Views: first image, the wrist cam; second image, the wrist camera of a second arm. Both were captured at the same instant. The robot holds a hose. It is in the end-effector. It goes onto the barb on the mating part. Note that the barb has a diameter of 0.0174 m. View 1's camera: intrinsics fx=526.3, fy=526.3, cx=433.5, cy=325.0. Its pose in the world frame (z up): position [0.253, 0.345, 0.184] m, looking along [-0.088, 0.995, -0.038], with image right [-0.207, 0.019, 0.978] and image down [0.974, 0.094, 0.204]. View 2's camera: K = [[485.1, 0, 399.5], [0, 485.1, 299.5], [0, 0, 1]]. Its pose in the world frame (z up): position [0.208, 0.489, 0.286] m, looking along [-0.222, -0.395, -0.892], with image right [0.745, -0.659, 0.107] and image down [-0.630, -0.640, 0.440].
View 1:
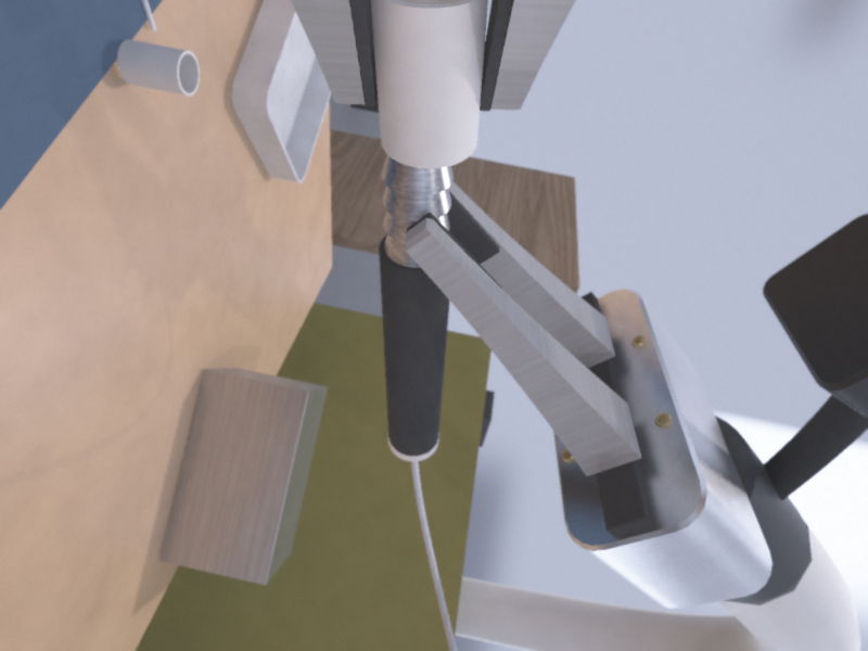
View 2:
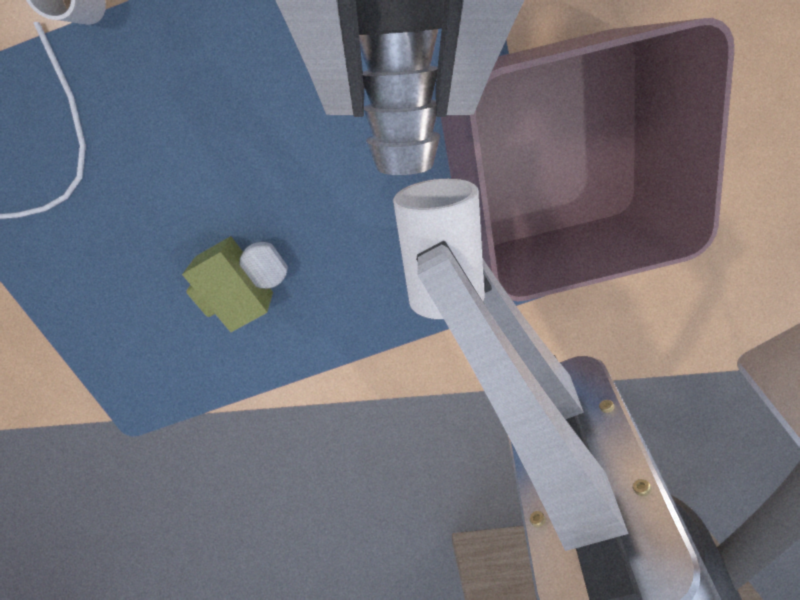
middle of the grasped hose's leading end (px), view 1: [429, 141]
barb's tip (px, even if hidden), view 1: [418, 150]
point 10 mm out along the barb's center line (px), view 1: [418, 107]
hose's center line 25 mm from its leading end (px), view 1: [429, 15]
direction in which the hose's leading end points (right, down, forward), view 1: [-0.01, 0.62, 0.78]
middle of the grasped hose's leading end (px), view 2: [435, 193]
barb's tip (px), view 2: [404, 166]
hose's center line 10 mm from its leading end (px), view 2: [439, 230]
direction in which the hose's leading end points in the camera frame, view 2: [-0.14, -0.84, -0.53]
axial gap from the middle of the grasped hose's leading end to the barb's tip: 6.1 mm
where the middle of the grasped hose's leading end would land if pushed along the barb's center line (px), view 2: [434, 168]
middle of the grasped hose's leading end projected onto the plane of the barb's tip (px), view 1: [428, 166]

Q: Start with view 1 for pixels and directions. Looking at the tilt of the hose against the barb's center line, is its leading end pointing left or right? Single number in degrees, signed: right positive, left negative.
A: 2

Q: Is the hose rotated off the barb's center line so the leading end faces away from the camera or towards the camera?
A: away

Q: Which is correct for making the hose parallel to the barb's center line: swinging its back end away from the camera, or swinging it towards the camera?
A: away

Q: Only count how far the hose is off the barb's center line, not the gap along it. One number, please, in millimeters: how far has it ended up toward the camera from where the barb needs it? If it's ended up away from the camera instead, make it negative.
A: +7.2 mm

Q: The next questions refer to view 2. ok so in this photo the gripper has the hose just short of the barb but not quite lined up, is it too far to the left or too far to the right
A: too far to the right

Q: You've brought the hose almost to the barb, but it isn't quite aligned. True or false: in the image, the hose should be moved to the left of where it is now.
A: True
